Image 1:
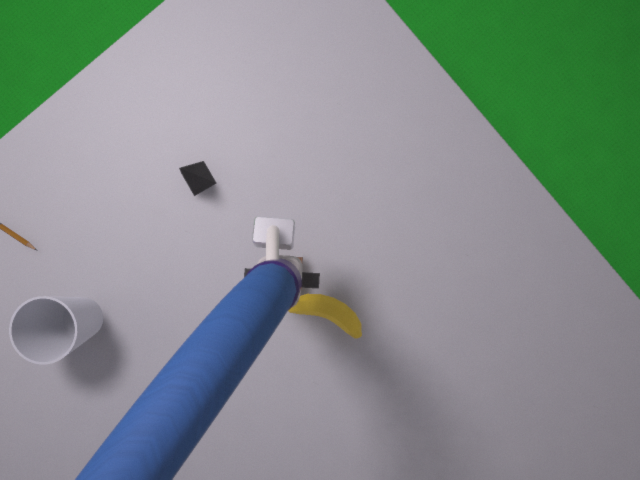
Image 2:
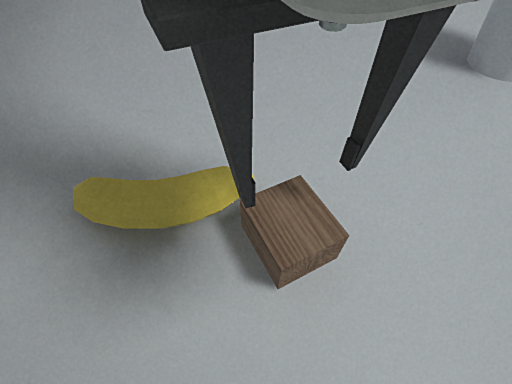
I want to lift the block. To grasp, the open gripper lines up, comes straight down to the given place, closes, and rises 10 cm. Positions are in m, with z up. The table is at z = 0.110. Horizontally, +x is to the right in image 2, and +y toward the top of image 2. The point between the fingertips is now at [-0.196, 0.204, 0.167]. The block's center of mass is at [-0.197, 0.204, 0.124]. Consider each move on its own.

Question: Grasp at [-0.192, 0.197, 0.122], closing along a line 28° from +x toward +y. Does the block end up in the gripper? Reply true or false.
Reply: true

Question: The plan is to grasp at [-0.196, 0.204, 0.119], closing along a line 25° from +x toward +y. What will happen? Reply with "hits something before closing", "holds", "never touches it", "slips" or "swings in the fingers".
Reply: holds

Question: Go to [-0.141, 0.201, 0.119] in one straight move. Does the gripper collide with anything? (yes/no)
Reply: yes

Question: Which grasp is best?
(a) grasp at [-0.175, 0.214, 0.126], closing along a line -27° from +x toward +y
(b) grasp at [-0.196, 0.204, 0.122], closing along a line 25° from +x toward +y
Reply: (b)

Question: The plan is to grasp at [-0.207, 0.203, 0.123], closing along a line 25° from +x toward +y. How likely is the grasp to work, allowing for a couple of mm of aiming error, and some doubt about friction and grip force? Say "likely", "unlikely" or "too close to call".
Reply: unlikely

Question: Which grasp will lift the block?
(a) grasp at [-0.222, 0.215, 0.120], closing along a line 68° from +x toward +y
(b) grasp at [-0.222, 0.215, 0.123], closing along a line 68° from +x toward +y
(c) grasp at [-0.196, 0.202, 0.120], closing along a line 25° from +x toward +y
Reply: (c)

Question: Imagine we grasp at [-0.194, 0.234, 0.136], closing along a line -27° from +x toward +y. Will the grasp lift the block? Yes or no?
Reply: No

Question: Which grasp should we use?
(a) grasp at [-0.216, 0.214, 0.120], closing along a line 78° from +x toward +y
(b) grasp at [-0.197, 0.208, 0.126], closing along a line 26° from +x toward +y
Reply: (b)

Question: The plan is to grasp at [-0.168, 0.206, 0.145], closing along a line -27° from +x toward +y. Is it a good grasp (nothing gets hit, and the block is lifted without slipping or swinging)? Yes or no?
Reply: No

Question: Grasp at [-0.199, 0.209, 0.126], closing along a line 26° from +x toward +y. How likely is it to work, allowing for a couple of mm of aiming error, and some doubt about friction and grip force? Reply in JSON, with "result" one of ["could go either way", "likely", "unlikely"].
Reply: {"result": "likely"}

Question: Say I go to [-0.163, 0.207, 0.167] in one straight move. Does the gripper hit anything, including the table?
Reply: No
